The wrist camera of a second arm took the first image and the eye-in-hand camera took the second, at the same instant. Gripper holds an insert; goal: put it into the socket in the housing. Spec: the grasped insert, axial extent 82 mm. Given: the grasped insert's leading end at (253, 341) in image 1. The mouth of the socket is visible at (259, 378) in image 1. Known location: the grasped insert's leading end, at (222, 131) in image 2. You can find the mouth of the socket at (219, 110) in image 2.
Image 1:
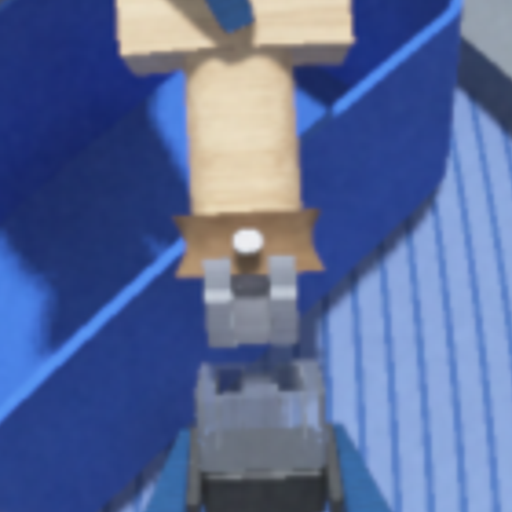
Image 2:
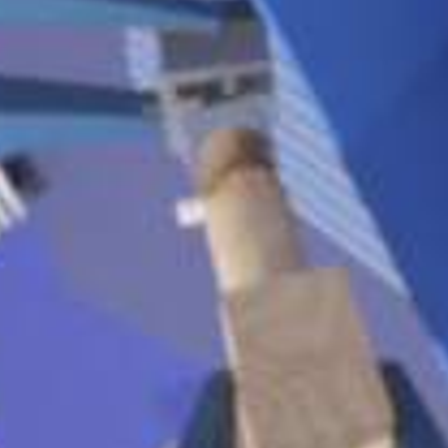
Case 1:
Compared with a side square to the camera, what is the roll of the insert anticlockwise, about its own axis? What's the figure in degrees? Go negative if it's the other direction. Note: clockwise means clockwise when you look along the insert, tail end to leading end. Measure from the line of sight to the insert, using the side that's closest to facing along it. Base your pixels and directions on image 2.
-6
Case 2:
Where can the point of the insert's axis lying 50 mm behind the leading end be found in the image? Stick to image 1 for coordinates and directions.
(238, 78)
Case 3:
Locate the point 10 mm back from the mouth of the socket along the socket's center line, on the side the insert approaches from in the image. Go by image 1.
(257, 327)
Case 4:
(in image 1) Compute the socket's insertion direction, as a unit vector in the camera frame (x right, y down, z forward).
[0.07, 0.93, 0.35]
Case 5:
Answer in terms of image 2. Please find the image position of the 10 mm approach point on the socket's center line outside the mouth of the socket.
(222, 143)
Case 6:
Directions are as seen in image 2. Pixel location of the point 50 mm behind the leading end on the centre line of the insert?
(280, 328)
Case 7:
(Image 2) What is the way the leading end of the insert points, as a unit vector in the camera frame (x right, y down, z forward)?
[-0.20, -0.84, 0.50]
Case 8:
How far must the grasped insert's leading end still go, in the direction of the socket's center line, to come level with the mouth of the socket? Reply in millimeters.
7.3 mm
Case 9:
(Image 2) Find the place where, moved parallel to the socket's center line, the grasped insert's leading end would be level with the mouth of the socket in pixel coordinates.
(220, 107)
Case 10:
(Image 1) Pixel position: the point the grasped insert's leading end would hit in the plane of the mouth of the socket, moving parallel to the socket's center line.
(255, 378)
